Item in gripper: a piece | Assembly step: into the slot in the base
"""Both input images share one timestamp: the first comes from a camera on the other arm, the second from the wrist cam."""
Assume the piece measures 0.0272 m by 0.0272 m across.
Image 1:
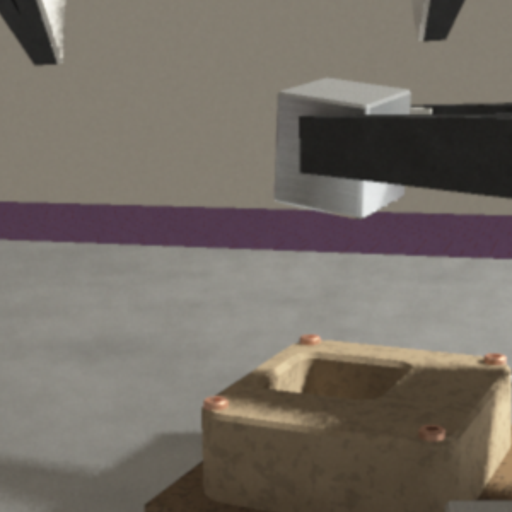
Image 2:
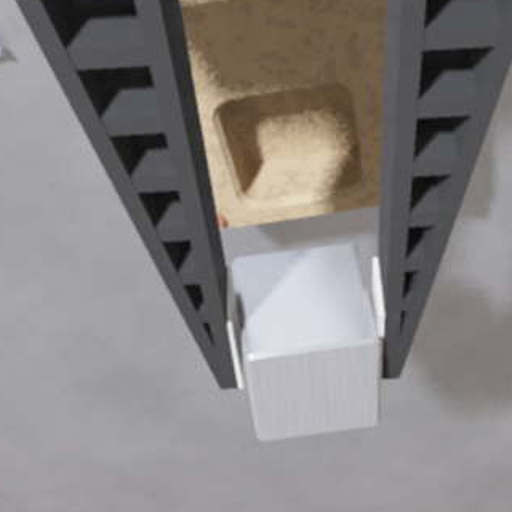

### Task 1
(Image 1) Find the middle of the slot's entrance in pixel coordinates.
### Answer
(336, 374)

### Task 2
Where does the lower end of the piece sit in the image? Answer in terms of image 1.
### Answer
(339, 199)

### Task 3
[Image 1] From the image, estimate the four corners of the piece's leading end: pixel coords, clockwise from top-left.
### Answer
(275, 201), (321, 180), (402, 196), (359, 219)

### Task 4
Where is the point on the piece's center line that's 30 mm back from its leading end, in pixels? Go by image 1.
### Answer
(345, 91)

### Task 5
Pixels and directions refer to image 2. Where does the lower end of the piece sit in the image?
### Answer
(297, 295)

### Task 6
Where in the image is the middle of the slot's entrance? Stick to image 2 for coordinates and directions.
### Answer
(294, 150)

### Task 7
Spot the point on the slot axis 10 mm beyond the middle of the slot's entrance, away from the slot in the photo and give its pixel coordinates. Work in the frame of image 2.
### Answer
(295, 178)

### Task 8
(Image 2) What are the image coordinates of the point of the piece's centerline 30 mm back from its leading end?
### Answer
(316, 393)

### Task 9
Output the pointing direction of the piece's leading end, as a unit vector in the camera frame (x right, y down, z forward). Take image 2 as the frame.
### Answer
[-0.15, -0.79, 0.59]

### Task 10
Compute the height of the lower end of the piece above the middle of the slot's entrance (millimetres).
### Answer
49.1 mm

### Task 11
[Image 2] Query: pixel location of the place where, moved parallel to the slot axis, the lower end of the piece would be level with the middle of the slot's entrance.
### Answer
(289, 146)

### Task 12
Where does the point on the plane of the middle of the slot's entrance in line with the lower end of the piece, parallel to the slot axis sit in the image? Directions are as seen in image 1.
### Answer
(342, 373)

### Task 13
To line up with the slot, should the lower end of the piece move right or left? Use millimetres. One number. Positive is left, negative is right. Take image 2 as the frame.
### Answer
-1.1

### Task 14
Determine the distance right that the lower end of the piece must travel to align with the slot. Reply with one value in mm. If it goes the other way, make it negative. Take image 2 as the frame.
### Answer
+1.1

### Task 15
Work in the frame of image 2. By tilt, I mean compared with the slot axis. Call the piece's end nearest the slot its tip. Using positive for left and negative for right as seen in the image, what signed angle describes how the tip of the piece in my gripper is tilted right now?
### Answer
5°

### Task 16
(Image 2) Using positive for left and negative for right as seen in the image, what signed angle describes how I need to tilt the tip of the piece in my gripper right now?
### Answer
-5°

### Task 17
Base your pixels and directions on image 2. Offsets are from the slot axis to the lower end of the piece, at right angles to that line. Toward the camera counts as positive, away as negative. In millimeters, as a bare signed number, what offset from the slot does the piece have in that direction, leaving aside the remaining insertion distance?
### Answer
1.4

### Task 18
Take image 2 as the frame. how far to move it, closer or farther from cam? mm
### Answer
farther, 1.4 mm

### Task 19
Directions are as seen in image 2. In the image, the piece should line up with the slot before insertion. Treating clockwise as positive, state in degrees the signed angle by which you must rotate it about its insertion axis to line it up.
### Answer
-7°

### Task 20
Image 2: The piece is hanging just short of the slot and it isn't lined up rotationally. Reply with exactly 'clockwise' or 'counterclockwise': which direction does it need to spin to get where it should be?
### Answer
counterclockwise

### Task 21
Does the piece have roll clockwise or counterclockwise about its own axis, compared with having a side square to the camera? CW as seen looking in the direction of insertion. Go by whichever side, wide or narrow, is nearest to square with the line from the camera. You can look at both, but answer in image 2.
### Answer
clockwise

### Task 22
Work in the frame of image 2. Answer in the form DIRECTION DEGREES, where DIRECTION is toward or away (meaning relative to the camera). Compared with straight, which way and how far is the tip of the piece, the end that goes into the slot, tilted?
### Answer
away 7

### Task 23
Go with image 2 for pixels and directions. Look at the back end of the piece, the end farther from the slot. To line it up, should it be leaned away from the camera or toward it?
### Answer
Away

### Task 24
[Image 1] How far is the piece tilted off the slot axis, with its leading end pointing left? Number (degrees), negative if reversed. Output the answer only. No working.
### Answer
+4

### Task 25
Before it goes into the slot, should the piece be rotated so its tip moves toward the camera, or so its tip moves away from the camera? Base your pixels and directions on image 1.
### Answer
It should be rotated so its tip moves toward the camera.
